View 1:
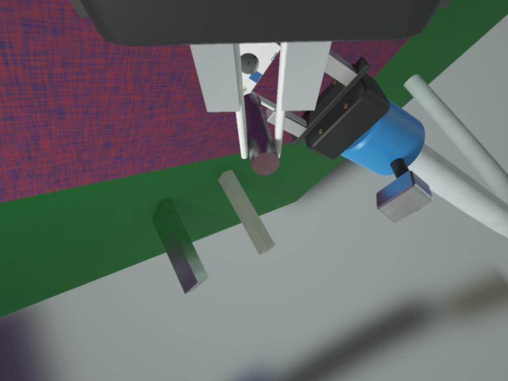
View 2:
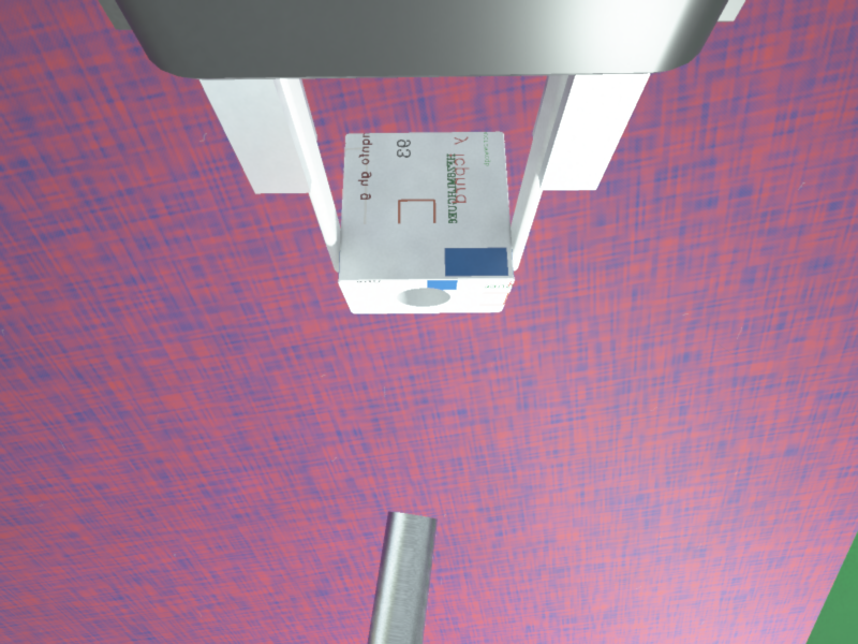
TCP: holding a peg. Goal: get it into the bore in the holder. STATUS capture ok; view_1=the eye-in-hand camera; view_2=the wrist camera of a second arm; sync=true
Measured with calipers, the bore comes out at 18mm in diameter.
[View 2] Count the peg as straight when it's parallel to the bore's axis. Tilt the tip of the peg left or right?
Left
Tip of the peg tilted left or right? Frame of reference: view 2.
Right
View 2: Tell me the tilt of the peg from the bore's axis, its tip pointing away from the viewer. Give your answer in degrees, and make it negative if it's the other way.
+5
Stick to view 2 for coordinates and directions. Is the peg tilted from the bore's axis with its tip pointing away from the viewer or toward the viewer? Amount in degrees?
away, 5 degrees
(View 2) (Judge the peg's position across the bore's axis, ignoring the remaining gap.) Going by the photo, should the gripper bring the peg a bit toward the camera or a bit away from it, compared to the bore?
A bit away from the camera, 3.2 mm.
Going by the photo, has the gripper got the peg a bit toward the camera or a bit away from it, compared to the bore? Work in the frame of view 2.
A bit toward the camera, 3.2 mm.
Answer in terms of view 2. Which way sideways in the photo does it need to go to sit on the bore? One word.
right
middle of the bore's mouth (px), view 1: (248, 63)
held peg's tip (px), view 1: (250, 103)
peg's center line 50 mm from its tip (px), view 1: (260, 143)
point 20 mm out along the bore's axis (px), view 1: (247, 74)
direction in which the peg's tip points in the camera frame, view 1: [-0.11, -0.65, 0.75]
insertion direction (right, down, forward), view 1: [0.05, -0.71, 0.70]
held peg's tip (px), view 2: (412, 515)
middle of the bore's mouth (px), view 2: (423, 297)
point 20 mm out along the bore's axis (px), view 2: (424, 357)
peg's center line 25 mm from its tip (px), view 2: (398, 618)
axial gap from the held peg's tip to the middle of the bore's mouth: 66.3 mm
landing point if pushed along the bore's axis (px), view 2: (412, 294)
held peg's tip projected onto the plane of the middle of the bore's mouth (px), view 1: (254, 62)
